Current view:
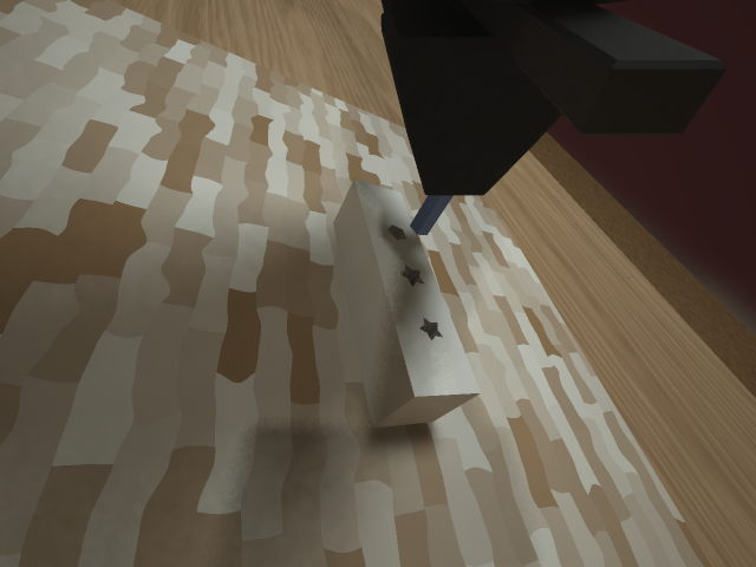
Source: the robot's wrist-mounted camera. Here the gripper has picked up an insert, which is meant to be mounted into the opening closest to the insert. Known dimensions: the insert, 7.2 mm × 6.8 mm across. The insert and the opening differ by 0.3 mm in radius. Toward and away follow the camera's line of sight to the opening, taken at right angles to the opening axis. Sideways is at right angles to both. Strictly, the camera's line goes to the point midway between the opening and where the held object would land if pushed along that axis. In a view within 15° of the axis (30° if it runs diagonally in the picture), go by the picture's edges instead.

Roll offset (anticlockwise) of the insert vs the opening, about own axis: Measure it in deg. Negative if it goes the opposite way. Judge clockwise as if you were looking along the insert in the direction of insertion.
-12.9
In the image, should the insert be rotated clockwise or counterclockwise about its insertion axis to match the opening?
counterclockwise
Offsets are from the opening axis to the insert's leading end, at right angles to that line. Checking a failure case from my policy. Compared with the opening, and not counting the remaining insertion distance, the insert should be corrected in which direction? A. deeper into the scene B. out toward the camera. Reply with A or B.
B
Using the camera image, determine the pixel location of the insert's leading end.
(418, 229)
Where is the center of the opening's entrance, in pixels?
(397, 232)
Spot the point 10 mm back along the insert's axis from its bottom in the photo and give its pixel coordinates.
(432, 207)
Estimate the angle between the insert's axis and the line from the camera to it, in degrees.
57.4°
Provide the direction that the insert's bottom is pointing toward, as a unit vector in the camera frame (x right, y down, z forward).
[-0.37, 0.61, 0.70]
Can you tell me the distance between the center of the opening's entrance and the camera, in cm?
12.0 cm
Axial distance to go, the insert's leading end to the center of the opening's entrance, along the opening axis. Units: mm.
4.1 mm
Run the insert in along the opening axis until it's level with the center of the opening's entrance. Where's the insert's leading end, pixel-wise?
(413, 237)
